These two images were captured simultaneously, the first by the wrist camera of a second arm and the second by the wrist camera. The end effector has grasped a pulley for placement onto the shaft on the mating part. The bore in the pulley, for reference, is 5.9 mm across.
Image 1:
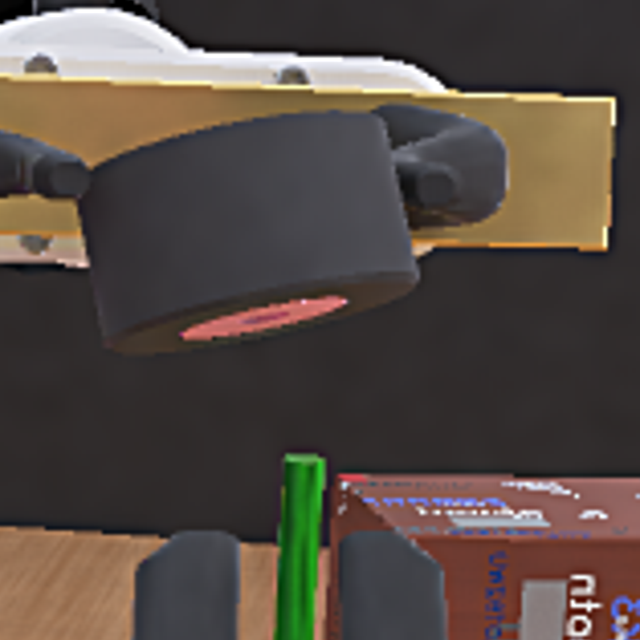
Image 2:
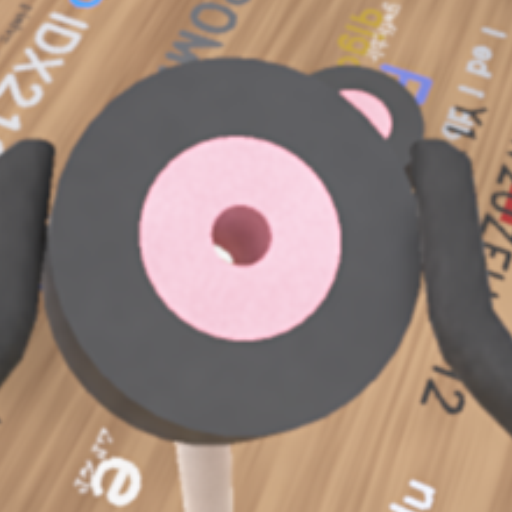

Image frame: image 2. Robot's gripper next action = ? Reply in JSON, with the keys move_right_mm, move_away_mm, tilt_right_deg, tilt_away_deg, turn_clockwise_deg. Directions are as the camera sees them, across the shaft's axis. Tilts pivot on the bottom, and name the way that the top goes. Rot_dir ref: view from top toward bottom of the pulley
{"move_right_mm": -2.2, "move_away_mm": 10.4, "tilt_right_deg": -10, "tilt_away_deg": 19, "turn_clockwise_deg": 0}
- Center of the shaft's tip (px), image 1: [304, 458]
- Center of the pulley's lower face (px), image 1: [263, 318]
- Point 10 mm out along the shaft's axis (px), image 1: [309, 367]
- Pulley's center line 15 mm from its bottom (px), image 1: [236, 189]
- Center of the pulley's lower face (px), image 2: [208, 271]
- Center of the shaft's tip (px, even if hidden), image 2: [187, 251]
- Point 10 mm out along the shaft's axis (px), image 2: [184, 208]
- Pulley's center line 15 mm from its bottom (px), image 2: [234, 243]
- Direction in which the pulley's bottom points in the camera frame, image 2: [-0.19, 0.38, 0.91]
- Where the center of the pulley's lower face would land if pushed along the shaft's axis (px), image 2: [211, 328]
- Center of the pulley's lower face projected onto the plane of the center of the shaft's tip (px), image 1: [257, 440]
